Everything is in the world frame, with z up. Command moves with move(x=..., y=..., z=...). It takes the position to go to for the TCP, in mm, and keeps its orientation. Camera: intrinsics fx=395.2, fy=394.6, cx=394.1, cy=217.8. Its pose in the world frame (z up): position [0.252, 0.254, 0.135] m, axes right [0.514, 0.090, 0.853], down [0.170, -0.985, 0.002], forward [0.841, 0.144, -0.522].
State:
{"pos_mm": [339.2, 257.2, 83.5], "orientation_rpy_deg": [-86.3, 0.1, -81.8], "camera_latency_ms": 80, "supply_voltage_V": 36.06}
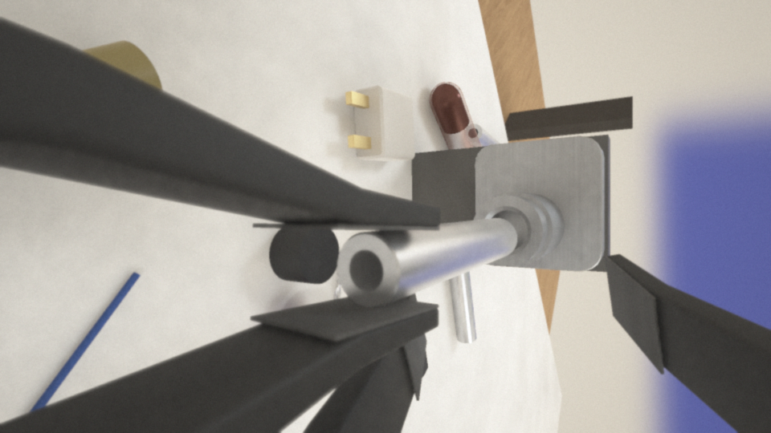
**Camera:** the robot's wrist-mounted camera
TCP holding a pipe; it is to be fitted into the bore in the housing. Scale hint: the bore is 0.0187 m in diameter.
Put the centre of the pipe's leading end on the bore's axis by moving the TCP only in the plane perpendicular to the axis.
move(x=338.7, y=259.7, z=84.4)
